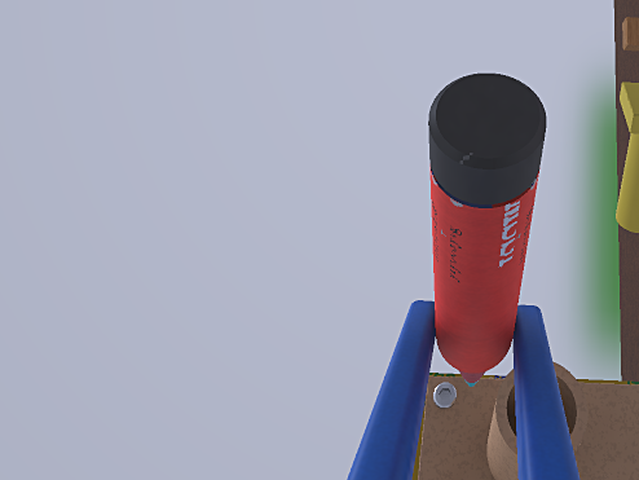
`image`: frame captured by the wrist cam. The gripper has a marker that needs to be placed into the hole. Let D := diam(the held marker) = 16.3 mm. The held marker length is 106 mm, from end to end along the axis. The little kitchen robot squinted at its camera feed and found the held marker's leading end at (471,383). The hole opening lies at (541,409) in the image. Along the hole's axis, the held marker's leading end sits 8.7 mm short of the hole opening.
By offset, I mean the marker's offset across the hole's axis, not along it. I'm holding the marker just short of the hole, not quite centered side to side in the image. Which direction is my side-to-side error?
Leftward.

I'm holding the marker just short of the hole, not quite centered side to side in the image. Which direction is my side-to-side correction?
Rightward.

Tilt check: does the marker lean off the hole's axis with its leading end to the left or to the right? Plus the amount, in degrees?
Right, 1 deg

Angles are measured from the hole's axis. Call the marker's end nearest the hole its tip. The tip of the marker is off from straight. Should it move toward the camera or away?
toward

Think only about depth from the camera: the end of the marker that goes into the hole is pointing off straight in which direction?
Away from the camera

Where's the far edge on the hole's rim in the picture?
(549,372)

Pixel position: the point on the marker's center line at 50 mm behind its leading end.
(477,293)

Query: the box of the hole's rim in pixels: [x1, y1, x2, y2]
[506, 371, 576, 450]

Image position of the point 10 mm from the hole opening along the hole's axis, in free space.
(546,394)

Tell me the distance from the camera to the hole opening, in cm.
19.8 cm

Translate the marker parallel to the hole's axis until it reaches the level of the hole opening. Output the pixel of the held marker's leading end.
(469,396)
